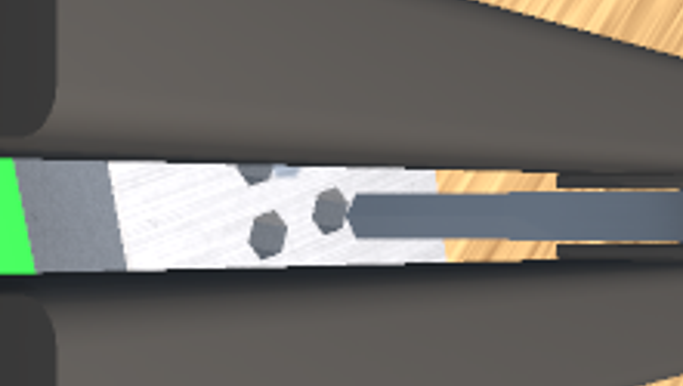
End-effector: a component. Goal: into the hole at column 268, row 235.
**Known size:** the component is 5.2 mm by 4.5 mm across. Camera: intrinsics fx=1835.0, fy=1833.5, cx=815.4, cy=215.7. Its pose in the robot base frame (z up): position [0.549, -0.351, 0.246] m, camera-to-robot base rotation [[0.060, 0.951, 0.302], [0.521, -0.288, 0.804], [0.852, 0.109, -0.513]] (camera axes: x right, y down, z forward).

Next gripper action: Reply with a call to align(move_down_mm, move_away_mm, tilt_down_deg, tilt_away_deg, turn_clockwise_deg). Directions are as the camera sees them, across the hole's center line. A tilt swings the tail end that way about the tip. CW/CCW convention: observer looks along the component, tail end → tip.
align(3.4, -0.5, 6, 2, -17)
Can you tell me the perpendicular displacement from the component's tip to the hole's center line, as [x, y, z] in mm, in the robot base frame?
[2.9, -1.9, 0.0]
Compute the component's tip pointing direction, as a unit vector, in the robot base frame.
[0.11, -0.02, -0.99]
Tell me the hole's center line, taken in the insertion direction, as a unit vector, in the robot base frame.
[0.00, 0.00, -1.00]
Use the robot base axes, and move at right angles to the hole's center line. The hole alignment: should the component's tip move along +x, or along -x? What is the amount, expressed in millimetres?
+x, 3 mm
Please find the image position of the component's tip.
[362, 216]
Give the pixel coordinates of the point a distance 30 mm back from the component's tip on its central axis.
[597, 216]
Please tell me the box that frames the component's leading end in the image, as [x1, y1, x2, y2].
[344, 193, 380, 238]
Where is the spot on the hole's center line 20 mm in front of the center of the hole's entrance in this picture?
[411, 258]
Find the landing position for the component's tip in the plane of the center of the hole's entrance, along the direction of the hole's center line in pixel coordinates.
[277, 203]
